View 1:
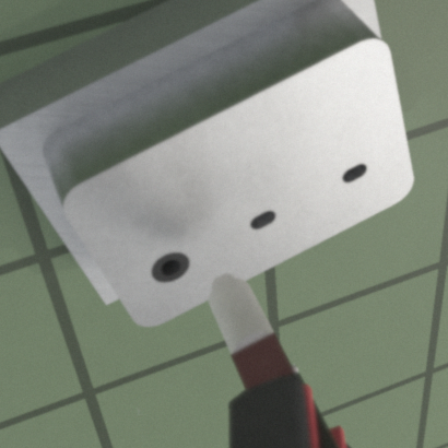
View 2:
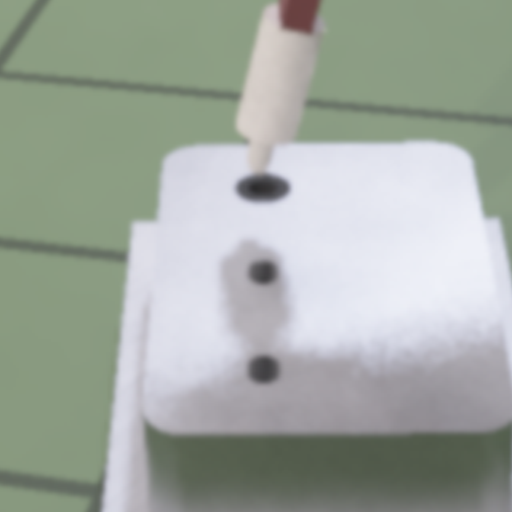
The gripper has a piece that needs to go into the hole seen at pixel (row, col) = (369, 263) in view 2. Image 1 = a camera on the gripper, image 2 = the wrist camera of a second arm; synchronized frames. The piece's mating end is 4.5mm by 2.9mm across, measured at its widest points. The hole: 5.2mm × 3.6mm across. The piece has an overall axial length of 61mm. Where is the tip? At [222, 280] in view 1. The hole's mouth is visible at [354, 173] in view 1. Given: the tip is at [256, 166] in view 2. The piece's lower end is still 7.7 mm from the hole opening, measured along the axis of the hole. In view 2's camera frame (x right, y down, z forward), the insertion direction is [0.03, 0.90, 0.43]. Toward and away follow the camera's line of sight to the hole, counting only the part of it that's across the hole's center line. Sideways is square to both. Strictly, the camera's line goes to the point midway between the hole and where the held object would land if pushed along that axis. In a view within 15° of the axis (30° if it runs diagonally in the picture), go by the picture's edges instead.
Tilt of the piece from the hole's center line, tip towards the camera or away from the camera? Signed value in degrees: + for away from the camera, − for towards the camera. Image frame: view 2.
-2

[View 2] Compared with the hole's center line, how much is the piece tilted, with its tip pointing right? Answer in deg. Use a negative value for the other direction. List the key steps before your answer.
Tip at [256, 166]
20 mm back along its center line: [293, 23]
If it were straight, that would be at [253, 22]
The difference has a component of 40.1 px right
At about 8.4 px/mm, that's 40.1 / 8.4 = 4.8 mm
Its rear end leans asin(4.8 / 20) = 14° that way, so its tip points left
=> -14

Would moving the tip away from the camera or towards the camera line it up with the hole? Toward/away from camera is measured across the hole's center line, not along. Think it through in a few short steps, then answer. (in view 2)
View 2: tip at [256, 166], hole at [263, 369]
View 1: tip at [222, 280], hole at [354, 173]
Let g be the gap along the axis, d the offset away from view 2's camera, and s the offset to the right in view 2
s ≈ -0.3 mm
In view 2 it looks 24.5 mm out along the axis: 0.8 g + 0.61 d = 24.5
In view 1 it looks -29.5 mm across the axis (right is positive): -0.97 d + 0.26 s = -29.5
Solving: g = 7.5 mm, d = 30.3 mm
=> towards
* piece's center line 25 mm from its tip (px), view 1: [265, 369]
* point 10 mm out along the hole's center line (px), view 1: [381, 207]
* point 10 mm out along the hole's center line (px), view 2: [262, 294]
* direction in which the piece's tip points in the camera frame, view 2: [-0.21, 0.89, 0.40]
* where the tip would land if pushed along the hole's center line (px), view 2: [257, 218]
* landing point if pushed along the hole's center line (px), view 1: [207, 251]
